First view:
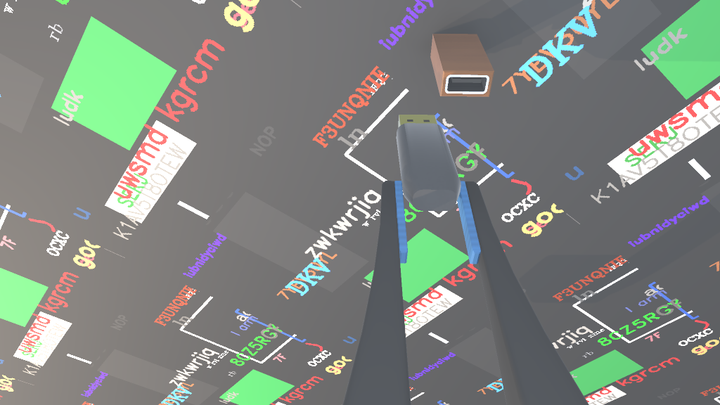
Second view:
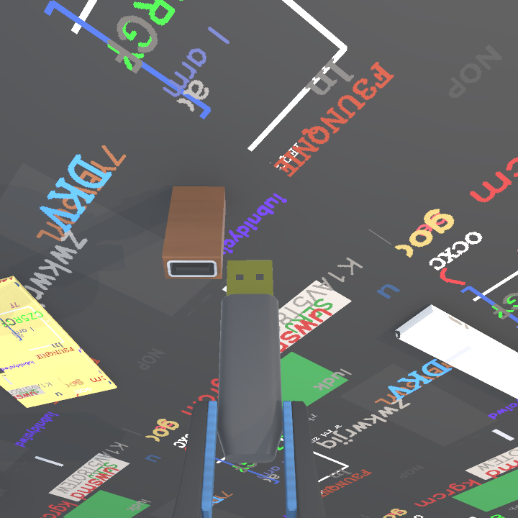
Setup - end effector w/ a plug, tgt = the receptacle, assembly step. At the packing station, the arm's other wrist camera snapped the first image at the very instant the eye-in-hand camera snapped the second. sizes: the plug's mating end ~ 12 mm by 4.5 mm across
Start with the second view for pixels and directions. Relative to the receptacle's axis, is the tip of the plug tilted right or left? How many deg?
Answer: left, 1°
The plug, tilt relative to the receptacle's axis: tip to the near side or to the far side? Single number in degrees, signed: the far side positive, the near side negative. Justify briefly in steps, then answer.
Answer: If it were straight, the plug would be seen about 45° from end-on
It's seen about 54° from end-on
Its rear end leans 54 - 45 = 9° to the far side, so its tip points to the near side
=> -9
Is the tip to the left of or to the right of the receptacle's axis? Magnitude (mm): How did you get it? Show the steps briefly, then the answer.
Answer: Tip at (249, 264), receptacle at (192, 268)
Gap along the axis ≈ 7.8 mm
Pushed straight in, it lands at (249, 244)
Its miss has a component of 56.2 px right
Scale that way ≈ 3.52 px/mm
Offset = 56.2 / 3.52 = 16.0 mm
=> right, 16.0 mm
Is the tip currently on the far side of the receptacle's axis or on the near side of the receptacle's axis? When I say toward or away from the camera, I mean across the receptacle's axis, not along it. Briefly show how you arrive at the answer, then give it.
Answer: The second view: tip at (249, 264), receptacle at (192, 268)
The first view: tip at (416, 120), receptacle at (466, 84)
Let g be the gap along the axis, d the offset away from the second view's camera, and s the offset to the right in the second view
s ≈ 16.0 mm
In the second view it looks -2.7 mm out along the axis: 0.71 g + 0.7 d - 0.05 s = -2.7
In the first view it looks 5.0 mm out along the axis: 0.47 g - 0.76 d - 0.44 s = 5.0
Solving: g = 8.0 mm, d = -10.9 mm
=> near side
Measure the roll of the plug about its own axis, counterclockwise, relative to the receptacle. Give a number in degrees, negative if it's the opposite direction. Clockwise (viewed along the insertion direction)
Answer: 0
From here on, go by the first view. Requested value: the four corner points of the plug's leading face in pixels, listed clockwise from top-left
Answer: (398, 114), (434, 114), (433, 127), (398, 126)
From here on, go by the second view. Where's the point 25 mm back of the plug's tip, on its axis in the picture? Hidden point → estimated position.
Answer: (249, 347)
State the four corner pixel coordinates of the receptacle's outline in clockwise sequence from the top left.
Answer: (169, 262), (213, 262), (214, 275), (171, 275)
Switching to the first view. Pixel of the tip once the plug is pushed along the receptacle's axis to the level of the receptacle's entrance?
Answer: (414, 109)
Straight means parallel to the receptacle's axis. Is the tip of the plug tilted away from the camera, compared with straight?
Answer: Yes
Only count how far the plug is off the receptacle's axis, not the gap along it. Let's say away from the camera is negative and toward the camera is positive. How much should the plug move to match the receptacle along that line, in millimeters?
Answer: +3.7 mm
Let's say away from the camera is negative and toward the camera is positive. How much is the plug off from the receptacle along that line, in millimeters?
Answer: -3.7 mm
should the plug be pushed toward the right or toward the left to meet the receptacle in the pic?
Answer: toward the right
